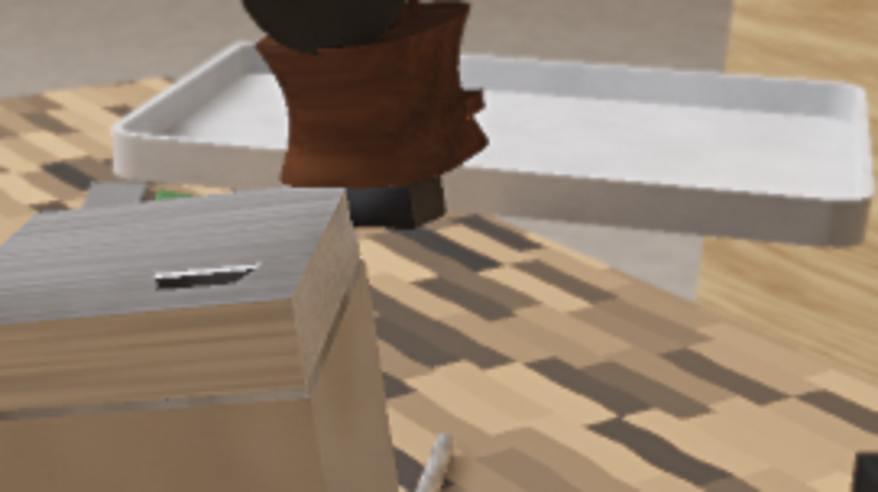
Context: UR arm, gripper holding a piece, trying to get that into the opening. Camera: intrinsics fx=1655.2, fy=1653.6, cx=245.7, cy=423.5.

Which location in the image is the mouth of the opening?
(200, 278)

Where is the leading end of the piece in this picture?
(393, 222)

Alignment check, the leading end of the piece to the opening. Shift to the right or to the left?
Left

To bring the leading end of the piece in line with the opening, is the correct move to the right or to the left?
Left

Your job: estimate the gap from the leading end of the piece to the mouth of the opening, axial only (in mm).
0.3 mm

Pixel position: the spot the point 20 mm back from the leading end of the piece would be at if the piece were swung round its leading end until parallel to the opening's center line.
(371, 55)

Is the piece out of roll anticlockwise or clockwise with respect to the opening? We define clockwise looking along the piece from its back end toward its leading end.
Clockwise

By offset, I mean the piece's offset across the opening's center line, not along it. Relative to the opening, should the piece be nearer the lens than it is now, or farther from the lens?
Nearer

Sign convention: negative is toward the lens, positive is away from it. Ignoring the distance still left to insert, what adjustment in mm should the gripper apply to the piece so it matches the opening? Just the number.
-8.6

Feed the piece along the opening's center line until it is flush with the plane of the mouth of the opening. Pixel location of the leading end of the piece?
(394, 224)

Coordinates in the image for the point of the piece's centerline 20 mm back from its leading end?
(367, 56)

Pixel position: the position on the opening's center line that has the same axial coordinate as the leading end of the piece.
(200, 275)
